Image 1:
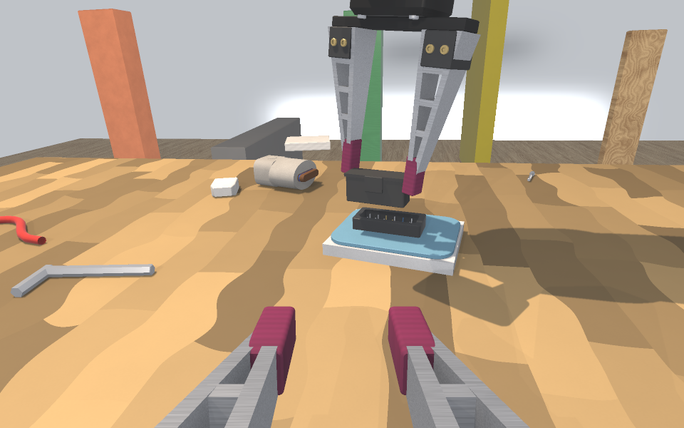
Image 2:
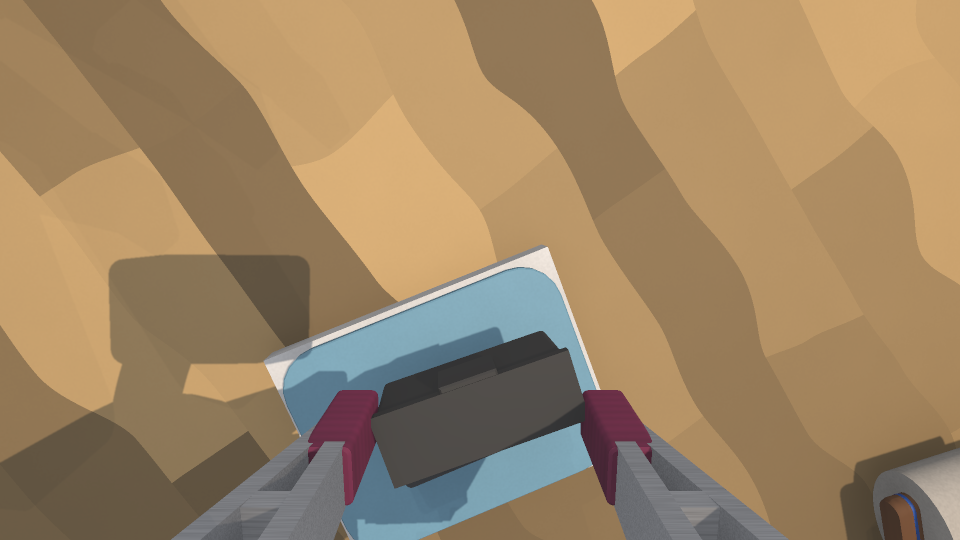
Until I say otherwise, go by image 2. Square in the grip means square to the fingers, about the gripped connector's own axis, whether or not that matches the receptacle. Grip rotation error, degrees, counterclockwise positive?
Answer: +18°

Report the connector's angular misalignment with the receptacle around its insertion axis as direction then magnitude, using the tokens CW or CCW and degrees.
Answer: CW 3

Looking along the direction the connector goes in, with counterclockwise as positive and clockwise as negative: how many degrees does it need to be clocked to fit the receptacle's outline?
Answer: 3°

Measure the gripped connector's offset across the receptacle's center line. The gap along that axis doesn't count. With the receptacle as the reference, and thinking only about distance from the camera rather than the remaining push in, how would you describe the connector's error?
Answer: Closer to the camera than the target

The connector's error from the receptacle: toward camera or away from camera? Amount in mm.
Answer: Toward camera, 15 mm.

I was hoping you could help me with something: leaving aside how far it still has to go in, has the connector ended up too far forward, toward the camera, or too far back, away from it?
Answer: forward
